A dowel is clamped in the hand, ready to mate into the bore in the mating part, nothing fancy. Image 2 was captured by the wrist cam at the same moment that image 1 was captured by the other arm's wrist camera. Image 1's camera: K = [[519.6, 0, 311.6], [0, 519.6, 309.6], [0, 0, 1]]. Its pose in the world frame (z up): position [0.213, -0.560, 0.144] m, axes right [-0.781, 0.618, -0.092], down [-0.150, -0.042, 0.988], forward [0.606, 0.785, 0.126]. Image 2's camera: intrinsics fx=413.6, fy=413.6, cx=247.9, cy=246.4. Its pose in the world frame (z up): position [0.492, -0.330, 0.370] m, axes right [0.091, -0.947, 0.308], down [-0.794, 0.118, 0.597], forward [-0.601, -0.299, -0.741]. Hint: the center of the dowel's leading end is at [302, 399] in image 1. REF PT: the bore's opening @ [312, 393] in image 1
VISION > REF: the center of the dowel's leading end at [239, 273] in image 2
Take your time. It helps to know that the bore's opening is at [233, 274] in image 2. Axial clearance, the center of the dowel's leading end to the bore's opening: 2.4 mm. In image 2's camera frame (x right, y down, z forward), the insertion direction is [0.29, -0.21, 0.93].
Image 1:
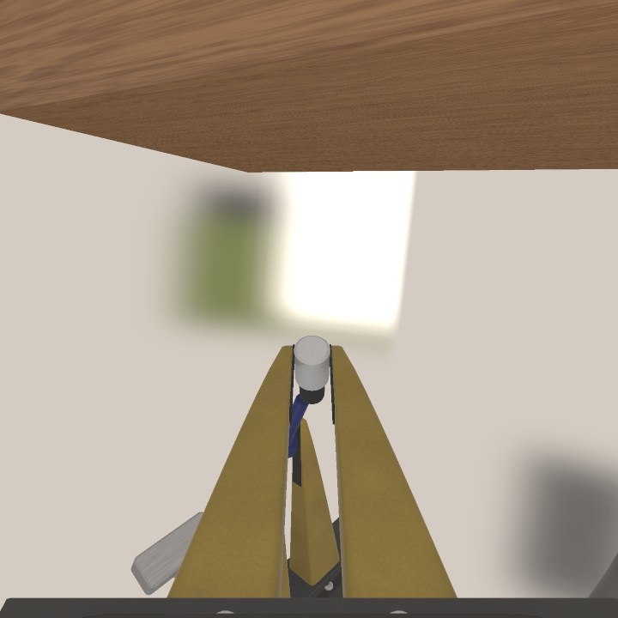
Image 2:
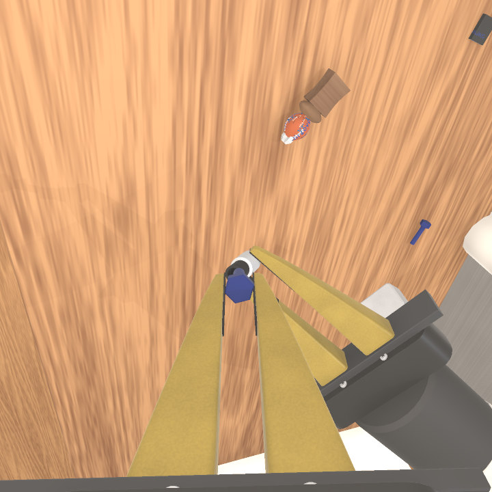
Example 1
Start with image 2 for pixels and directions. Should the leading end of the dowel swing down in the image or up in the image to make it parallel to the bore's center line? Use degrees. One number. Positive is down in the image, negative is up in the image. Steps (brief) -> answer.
Leading end at [239, 273]
30 mm back along its center line: [239, 285]
If it were straight, that would be at [219, 290]
The difference has a component of 5.3 px up in the image
At about 2.0 px/mm, that's 5.3 / 2.0 = 2.6 mm
Its rear end leans asin(2.6 / 30) = 5° that way, so its leading end points down in the image
So: -5
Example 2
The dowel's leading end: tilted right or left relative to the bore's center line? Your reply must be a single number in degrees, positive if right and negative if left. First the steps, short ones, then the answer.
Leading end at [239, 273]
30 mm back along its center line: [239, 285]
If it were straight, that would be at [219, 290]
The difference has a component of 18.5 px right
At about 1.98 px/mm, that's 18.5 / 1.98 = 9.3 mm
Its rear end leans asin(9.3 / 30) = 18° that way, so its leading end points left
So: -18
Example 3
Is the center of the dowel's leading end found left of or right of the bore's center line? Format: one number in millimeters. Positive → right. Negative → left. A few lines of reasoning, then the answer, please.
Leading end at [239, 273], bore at [233, 274]
Gap along the axis ≈ 2.4 mm
Pushed straight in, it lands at [240, 272]
Its miss has a component of 6.6 px right
Scale that way ≈ 1.72 px/mm
Offset = 6.6 / 1.72 = 3.8 mm
So: 3.8
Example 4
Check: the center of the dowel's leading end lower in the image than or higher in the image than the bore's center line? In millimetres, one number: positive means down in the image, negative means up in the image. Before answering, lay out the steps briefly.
Leading end at [239, 273], bore at [233, 274]
Gap along the axis ≈ 2.4 mm
Pushed straight in, it lands at [240, 272]
Its miss has a component of 3.0 px up in the image
Scale that way ≈ 1.73 px/mm
Offset = 3.0 / 1.73 = 1.7 mm
So: -1.7
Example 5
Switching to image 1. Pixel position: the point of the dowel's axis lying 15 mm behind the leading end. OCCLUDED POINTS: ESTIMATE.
[293, 420]
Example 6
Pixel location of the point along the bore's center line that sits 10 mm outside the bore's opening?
[312, 405]
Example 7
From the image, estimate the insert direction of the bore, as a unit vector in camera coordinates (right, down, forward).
[0.00, -0.64, -0.77]
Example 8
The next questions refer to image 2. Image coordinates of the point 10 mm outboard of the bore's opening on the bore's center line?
[227, 279]
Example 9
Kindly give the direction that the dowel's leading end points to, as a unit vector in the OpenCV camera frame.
[-0.03, -0.13, 0.99]
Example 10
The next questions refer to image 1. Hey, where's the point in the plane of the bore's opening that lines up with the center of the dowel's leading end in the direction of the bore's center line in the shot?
[302, 396]
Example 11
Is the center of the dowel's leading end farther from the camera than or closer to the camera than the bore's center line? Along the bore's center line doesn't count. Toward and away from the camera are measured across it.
closer
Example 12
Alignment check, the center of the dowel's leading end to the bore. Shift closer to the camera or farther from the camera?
farther
